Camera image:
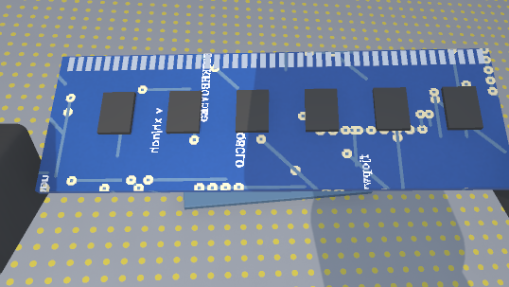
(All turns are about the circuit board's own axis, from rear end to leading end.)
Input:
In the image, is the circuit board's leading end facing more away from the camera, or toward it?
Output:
Away
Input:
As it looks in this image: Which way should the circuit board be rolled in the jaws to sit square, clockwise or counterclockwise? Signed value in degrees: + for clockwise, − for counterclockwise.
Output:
2.1
